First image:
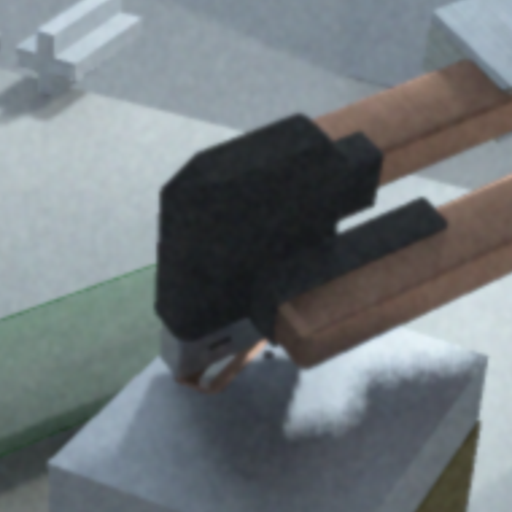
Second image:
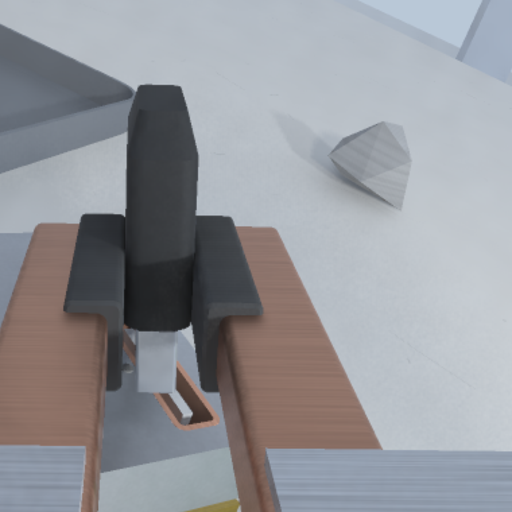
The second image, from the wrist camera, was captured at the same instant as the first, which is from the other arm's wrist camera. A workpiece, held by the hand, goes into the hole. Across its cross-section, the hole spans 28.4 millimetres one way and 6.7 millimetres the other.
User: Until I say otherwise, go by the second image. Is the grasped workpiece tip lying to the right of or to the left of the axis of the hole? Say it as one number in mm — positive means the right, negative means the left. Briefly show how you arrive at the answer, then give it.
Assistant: Tip at [153, 349], hole at [157, 365]
Gap along the axis ≈ 2.7 mm
Pushed straight in, it lands at [149, 361]
Its miss has a component of 9.1 px to the left
Scale that way ≈ 5.77 px/mm
Offset = 9.1 / 5.77 = 1.6 mm
Answer: -1.6

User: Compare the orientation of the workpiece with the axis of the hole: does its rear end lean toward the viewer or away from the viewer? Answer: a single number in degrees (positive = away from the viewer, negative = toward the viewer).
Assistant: +5

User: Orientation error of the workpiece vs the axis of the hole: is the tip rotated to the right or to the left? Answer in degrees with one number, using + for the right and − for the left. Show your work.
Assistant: Tip at [153, 349]
30 mm back along its center line: [158, 183]
If it were straight, that would be at [204, 198]
The difference has a component of 49.3 px to the left
At about 6.32 px/mm, that's 49.3 / 6.32 = 7.8 mm
Its rear end leans asin(7.8 / 30) = 15° that way, so its tip points to the right
Answer: +15

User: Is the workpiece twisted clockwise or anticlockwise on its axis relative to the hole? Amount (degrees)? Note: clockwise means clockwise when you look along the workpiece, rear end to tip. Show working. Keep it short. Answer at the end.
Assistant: Across its tip, its midline runs from [135, 348] to [171, 349]
Matched to the hole, that would run from [137, 353] to [169, 345]
So it's rolled about 28° clockwise
Answer: 28° clockwise

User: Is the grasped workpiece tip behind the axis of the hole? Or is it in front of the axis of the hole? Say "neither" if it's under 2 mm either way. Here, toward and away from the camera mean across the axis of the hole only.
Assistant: neither
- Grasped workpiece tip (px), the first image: [238, 336]
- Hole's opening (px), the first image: [236, 344]
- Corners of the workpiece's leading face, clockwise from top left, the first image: [157, 355], [296, 293], [317, 317], [178, 381]
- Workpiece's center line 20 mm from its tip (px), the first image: [247, 256]
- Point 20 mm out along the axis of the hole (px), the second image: [190, 269]
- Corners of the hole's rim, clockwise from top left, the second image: [106, 316], [138, 313], [215, 420], [181, 426]
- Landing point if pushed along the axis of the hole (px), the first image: [238, 349]

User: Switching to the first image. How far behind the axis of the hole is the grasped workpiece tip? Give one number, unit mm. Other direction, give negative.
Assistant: -1.5
